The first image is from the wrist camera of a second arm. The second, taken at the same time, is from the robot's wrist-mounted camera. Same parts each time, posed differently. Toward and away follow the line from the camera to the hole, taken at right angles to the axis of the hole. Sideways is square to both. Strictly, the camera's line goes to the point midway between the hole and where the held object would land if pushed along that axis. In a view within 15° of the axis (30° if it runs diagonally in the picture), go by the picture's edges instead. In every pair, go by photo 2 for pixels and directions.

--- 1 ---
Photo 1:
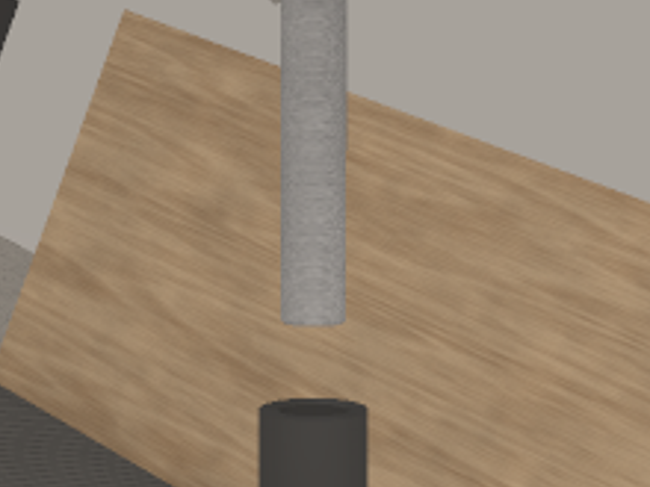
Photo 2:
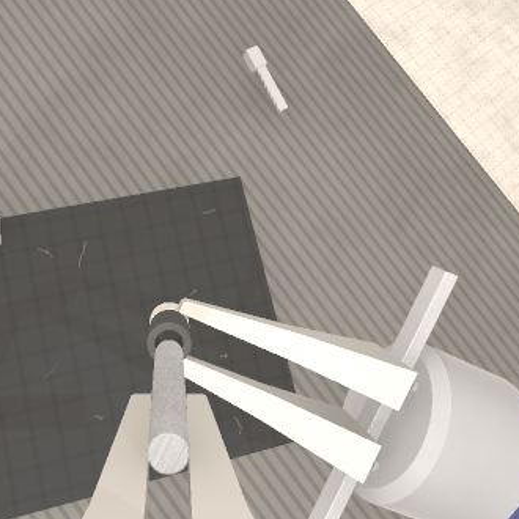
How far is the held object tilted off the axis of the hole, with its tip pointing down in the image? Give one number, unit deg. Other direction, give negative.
0
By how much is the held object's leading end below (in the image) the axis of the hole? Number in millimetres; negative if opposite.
0.0
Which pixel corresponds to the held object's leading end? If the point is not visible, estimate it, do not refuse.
(169, 353)
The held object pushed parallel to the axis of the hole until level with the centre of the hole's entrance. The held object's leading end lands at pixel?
(169, 344)
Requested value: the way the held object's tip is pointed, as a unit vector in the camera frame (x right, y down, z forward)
[-0.01, -0.05, 1.00]

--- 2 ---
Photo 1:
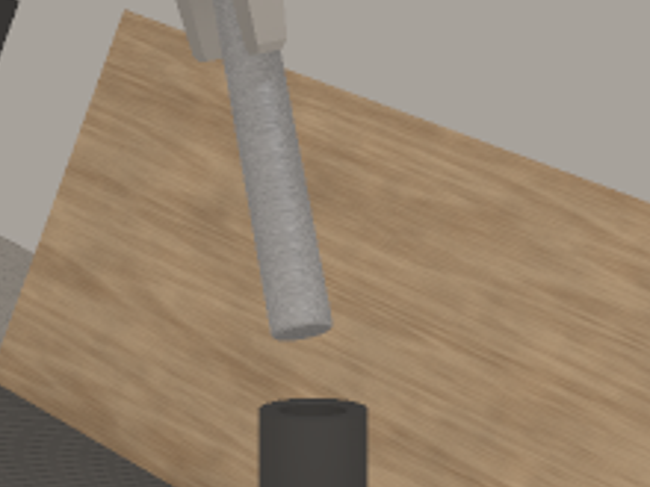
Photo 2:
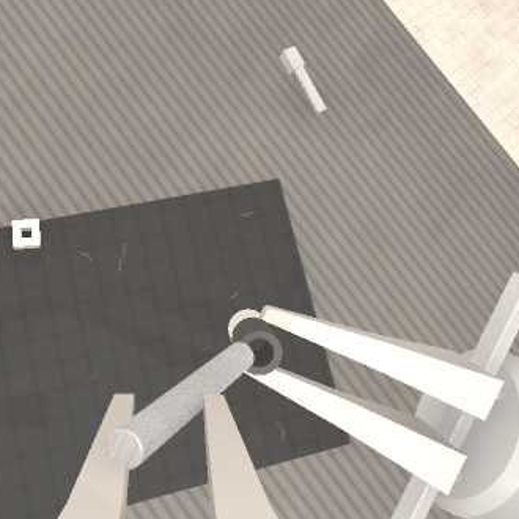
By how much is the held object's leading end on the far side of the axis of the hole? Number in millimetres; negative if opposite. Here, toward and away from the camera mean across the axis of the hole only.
-4.3
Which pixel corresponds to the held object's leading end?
(240, 355)
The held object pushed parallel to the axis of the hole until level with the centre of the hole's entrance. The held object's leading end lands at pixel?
(237, 348)
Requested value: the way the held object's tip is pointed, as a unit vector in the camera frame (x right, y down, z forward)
[0.40, -0.05, 0.92]

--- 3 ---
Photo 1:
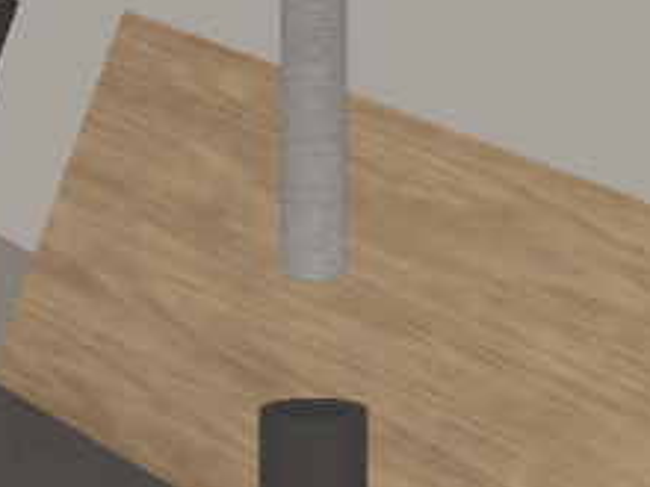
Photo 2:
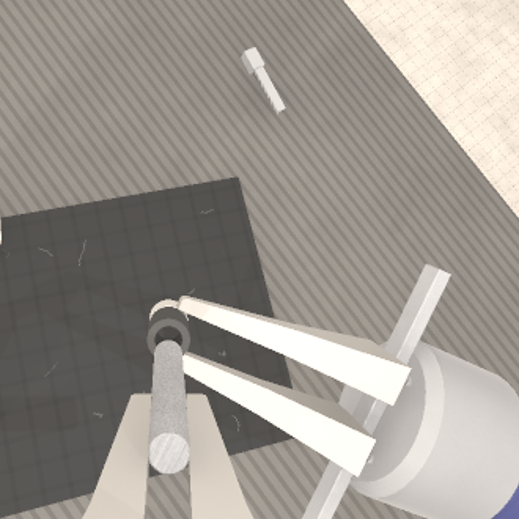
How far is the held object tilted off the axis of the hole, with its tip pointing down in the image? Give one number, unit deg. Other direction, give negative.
0
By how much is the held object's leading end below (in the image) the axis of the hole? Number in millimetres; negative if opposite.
0.0
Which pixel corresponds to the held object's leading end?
(168, 353)
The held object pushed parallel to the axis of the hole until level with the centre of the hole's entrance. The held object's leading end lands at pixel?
(168, 339)
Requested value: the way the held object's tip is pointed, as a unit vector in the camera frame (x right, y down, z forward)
[-0.02, -0.05, 1.00]

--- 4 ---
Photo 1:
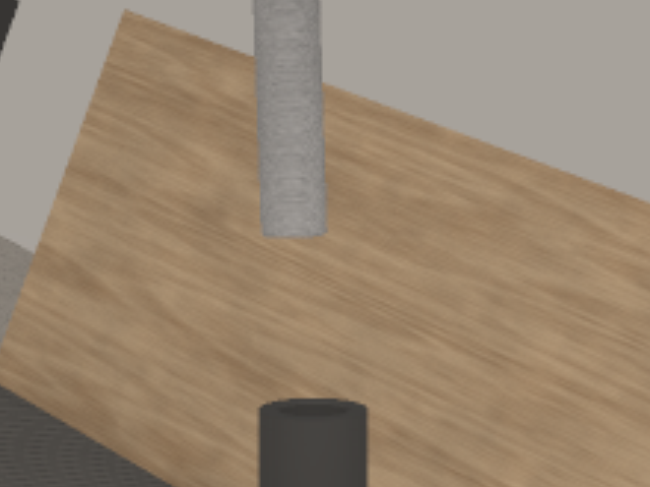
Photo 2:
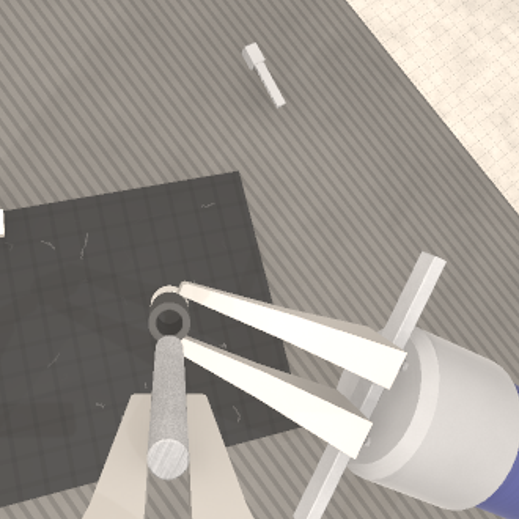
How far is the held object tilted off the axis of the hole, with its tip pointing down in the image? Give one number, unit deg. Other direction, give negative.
-2
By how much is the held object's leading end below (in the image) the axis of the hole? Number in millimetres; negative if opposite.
2.8
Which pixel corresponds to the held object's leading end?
(169, 348)
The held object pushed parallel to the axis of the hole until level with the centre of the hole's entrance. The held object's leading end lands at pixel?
(169, 331)
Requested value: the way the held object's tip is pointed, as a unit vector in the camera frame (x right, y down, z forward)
[-0.01, -0.09, 1.00]
